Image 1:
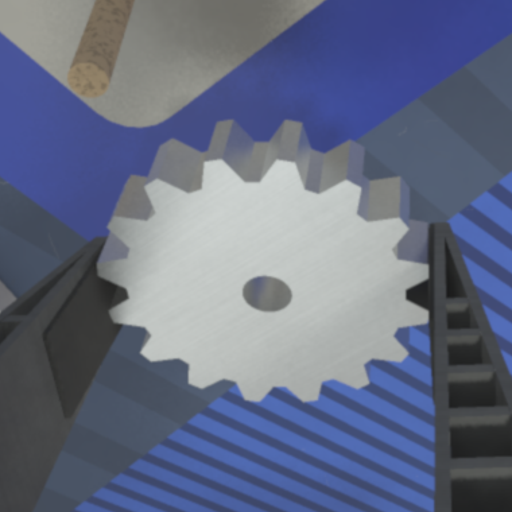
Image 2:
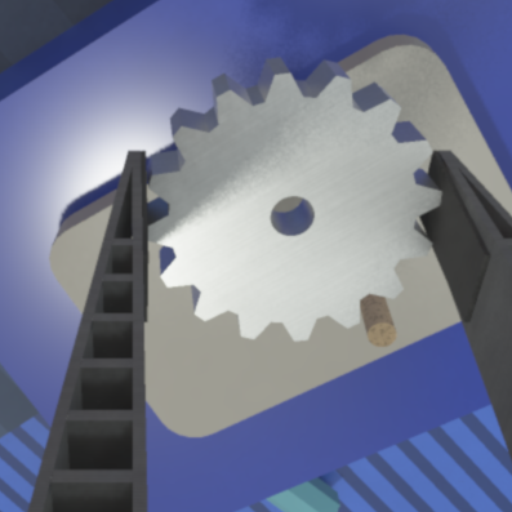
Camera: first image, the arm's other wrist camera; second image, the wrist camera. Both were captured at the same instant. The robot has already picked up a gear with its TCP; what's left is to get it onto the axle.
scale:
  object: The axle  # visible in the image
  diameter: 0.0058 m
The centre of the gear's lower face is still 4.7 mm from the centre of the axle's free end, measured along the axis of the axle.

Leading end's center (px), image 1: [275, 251]
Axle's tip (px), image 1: [88, 80]
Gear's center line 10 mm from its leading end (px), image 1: [267, 292]
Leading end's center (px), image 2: [283, 193]
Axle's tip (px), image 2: [382, 335]
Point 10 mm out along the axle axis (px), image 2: [390, 362]
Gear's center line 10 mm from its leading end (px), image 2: [292, 215]
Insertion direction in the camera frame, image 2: [0.10, -0.40, 0.91]
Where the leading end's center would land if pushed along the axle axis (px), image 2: [281, 183]
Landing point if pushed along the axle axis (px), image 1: [275, 233]
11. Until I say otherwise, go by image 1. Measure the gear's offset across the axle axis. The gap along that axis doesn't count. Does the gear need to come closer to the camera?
Yes.
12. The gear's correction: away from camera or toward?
Toward the camera.
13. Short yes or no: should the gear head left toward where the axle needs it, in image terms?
Yes
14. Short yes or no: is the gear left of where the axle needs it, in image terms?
No
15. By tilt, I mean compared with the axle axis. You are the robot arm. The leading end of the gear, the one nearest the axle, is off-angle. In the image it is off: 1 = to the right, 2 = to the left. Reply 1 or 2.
1
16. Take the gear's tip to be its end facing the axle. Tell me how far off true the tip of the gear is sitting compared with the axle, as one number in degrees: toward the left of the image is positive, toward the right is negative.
-6°
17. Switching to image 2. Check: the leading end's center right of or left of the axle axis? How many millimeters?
Left, 12.3 mm
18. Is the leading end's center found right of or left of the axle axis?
Left
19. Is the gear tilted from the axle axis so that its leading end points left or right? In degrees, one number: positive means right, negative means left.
-6
